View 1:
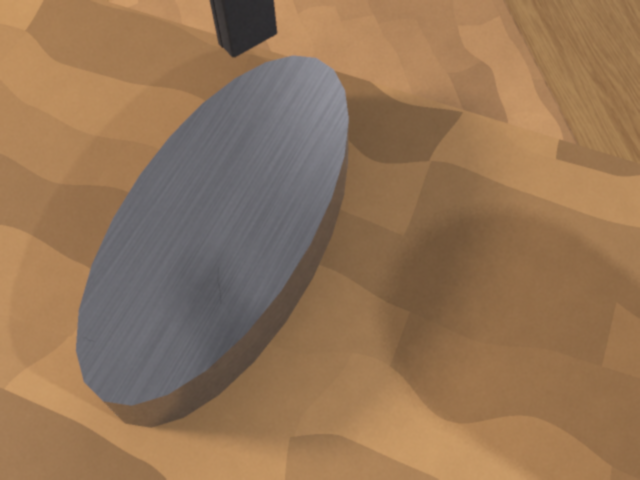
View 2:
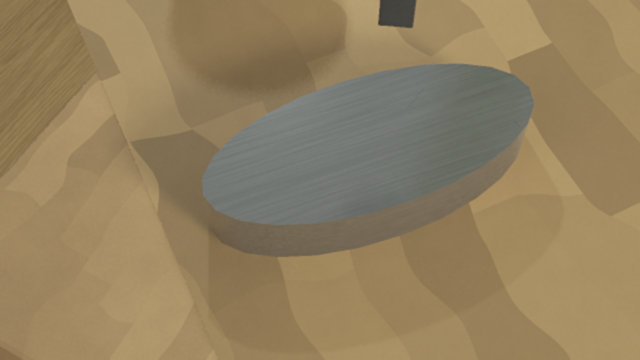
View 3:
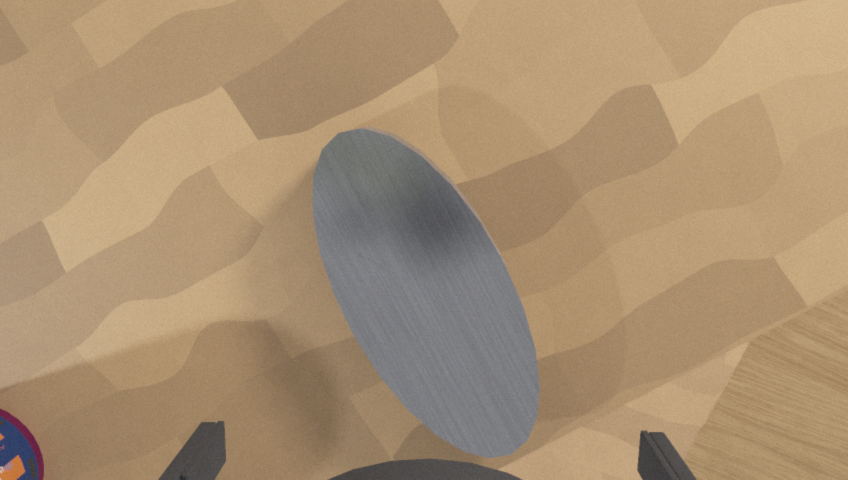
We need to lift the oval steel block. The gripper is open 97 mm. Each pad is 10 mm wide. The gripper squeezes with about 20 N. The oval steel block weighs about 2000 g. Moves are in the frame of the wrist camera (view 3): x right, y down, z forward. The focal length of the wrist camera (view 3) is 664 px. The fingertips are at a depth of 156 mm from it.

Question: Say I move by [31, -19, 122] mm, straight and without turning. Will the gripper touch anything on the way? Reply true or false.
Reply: false
